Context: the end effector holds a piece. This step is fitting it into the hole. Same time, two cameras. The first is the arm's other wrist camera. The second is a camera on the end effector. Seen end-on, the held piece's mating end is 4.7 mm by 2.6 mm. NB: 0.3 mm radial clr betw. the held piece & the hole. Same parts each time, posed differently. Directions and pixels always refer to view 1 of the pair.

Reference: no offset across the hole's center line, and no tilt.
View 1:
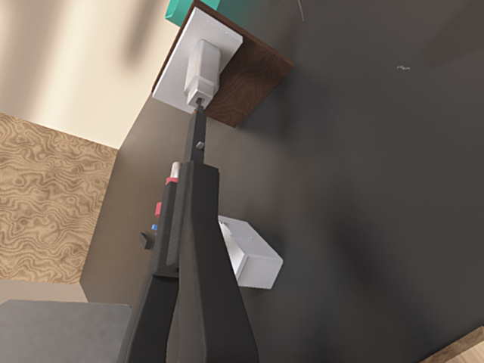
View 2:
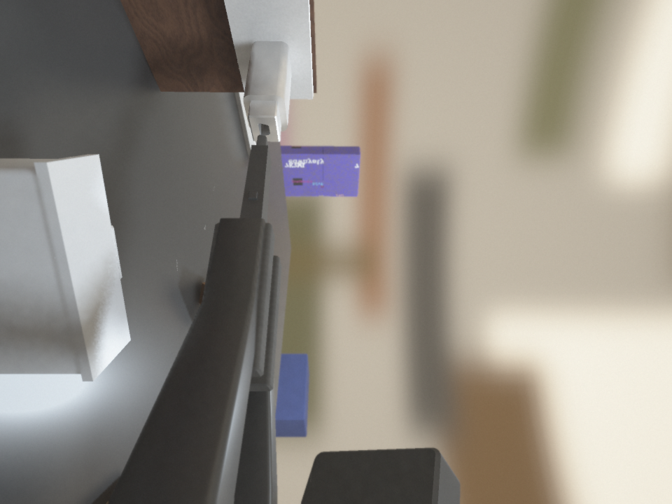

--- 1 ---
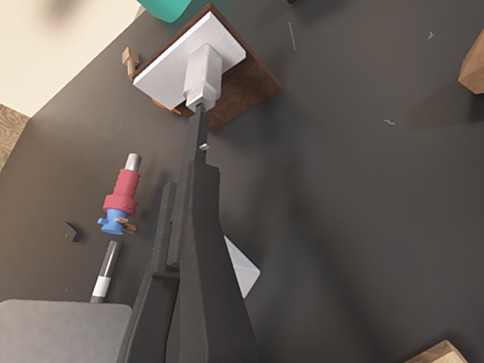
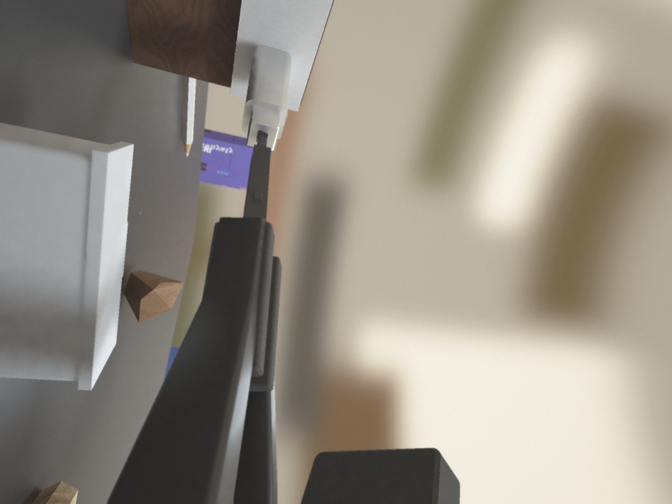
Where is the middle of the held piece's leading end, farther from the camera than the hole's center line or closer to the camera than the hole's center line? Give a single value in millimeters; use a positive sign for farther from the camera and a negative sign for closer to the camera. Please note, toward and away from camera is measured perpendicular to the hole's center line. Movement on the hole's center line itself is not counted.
0
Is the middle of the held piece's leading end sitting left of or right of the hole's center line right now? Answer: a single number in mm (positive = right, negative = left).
0
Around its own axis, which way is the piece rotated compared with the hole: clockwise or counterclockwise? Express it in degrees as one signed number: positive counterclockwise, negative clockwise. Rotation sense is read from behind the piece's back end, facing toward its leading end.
0
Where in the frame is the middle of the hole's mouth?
(200, 106)
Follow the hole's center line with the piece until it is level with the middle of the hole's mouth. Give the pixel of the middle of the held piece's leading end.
(200, 105)
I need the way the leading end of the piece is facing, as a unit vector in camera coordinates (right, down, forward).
[0.01, -0.88, 0.48]
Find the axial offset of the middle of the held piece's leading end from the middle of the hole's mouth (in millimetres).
1 mm

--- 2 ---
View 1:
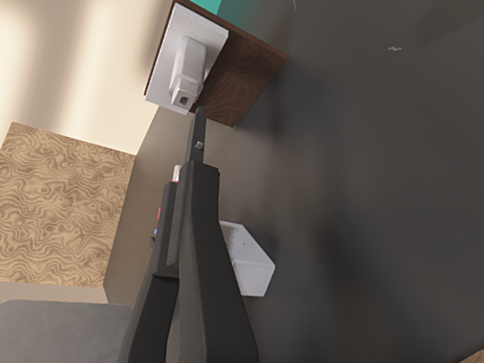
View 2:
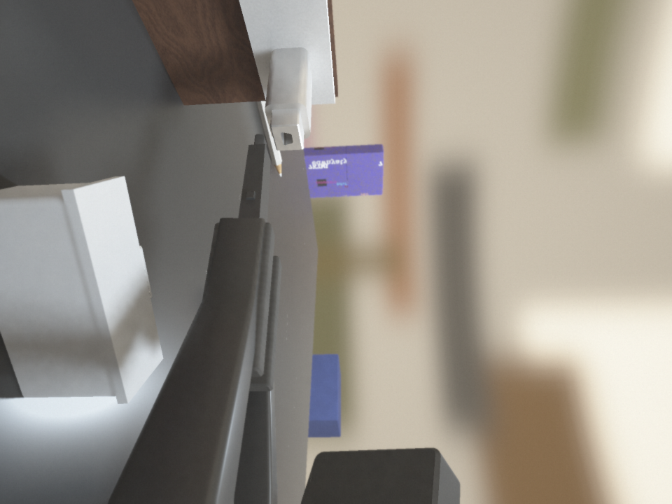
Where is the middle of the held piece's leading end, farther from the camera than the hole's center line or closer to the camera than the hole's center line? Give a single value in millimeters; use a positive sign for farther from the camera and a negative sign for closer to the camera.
3
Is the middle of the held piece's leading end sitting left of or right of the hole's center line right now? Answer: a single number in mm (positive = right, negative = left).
7
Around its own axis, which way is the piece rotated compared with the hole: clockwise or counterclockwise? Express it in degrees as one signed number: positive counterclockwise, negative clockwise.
1
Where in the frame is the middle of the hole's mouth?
(184, 100)
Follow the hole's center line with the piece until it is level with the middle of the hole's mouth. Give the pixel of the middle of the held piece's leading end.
(200, 108)
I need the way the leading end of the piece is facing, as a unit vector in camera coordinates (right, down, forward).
[0.01, -0.87, 0.49]
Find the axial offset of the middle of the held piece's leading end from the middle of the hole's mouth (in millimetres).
0 mm

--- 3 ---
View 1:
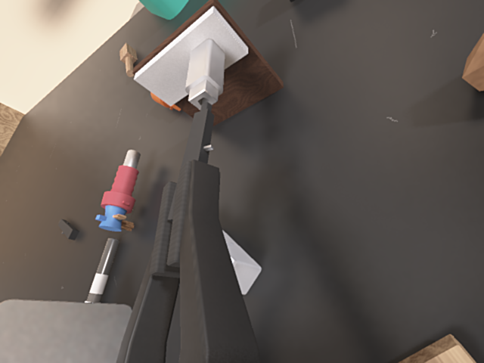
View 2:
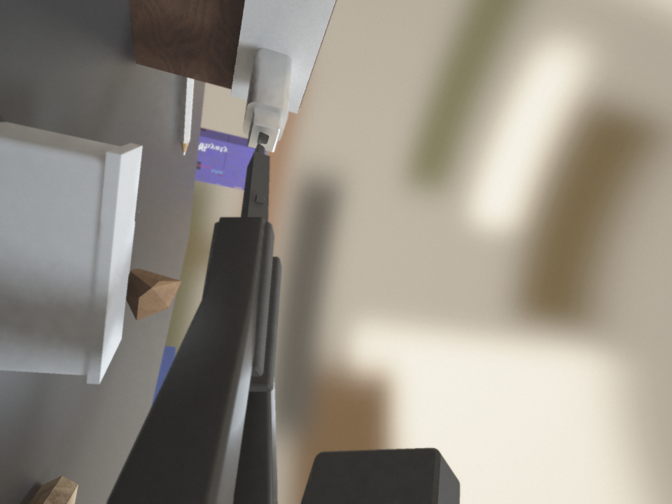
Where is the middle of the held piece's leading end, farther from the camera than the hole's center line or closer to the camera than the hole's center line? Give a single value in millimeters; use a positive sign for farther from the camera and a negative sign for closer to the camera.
-1
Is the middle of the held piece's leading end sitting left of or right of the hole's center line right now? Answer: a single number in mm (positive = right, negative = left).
2
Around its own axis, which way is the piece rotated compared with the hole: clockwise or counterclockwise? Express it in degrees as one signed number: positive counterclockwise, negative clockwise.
-8
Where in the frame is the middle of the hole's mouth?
(203, 101)
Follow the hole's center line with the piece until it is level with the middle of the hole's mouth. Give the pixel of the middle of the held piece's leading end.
(206, 100)
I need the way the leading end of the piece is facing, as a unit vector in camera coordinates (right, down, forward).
[0.09, -0.89, 0.44]
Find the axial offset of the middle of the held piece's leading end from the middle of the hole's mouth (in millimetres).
2 mm
